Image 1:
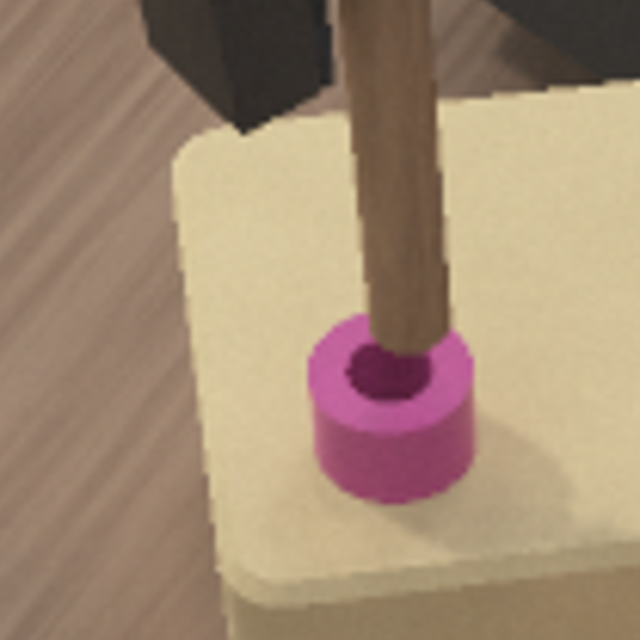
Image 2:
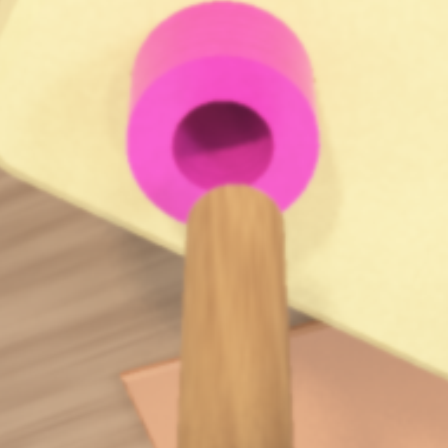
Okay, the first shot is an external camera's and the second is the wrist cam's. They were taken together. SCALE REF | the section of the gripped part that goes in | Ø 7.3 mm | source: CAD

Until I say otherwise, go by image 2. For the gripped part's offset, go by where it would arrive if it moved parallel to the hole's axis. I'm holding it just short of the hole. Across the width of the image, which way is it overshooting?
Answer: To the right.

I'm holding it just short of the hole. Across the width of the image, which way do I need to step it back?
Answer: To the left.

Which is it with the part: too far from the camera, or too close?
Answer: Too far from the camera, 3 mm.

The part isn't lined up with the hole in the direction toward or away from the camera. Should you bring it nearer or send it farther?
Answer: Nearer
